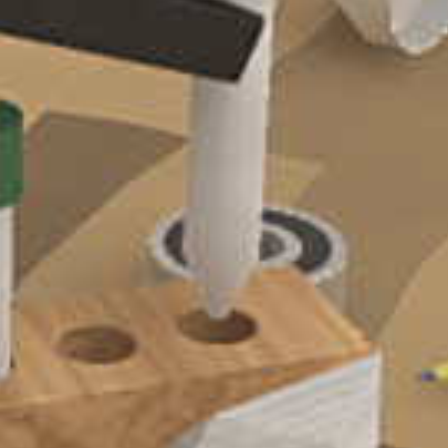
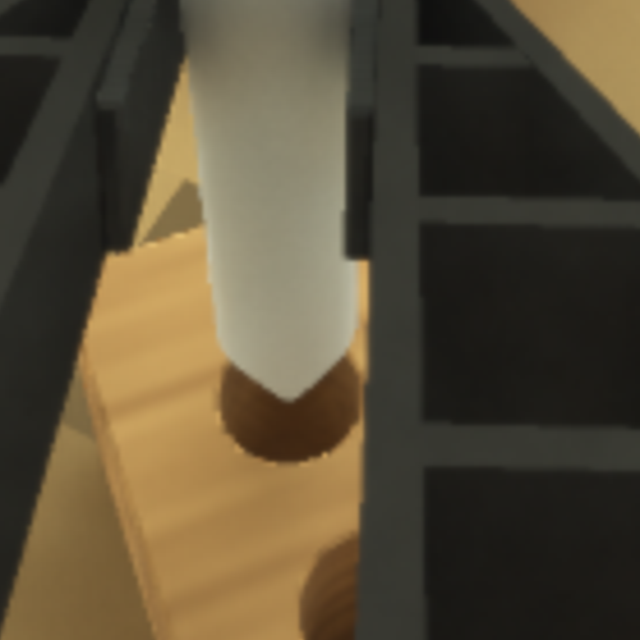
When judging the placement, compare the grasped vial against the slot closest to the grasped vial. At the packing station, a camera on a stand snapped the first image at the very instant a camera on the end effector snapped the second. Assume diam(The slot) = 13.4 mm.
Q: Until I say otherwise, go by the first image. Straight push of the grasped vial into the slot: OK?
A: Yes. It's lined up and straight, so slide it straight in.
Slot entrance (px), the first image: (217, 324)
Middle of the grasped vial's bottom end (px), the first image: (217, 314)
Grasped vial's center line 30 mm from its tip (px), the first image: (226, 148)
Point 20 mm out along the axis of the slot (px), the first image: (222, 213)
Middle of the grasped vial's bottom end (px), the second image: (289, 384)
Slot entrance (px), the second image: (290, 393)
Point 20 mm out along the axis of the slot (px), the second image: (282, 274)
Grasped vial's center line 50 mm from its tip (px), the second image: (270, 22)
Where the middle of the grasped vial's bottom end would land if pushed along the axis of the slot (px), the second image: (290, 394)
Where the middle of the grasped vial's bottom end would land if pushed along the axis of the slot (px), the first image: (217, 324)
